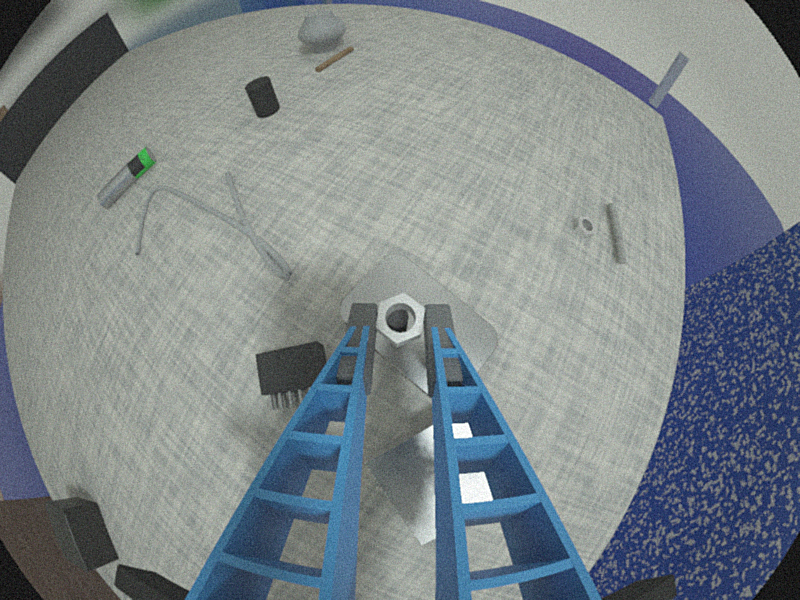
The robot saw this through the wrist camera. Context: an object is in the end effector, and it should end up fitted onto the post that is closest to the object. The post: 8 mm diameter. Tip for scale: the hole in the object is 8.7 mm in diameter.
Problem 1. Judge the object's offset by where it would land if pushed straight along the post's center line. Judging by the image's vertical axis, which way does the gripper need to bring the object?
Up

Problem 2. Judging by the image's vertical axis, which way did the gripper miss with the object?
Down

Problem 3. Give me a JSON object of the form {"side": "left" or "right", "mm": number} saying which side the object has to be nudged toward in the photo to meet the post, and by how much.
{"side": "left", "mm": 1.1}

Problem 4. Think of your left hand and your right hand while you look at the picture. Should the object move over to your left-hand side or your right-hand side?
It should move over to the left-hand side.
